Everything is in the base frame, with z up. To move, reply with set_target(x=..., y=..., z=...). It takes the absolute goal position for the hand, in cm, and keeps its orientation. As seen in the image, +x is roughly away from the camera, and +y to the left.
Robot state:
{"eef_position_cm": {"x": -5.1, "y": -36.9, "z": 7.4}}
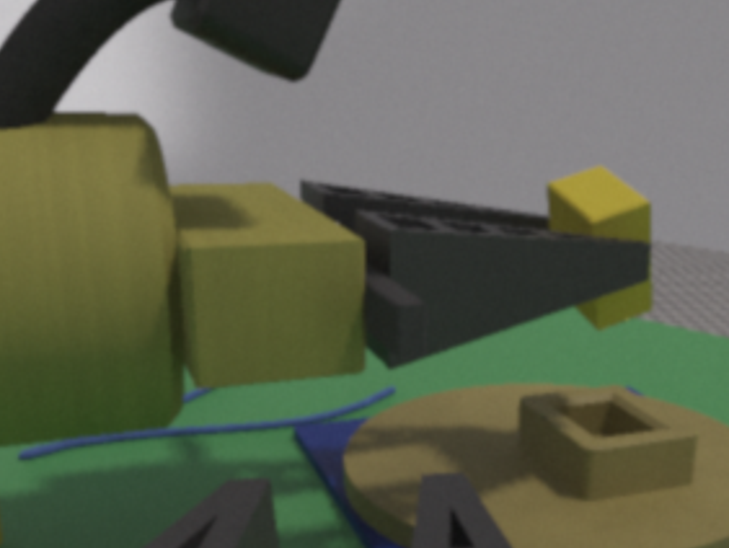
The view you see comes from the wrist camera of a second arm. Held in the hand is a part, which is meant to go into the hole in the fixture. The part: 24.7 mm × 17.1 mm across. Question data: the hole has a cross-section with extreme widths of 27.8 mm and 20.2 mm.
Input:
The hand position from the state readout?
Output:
{"x": -5.1, "y": -36.9, "z": 7.4}
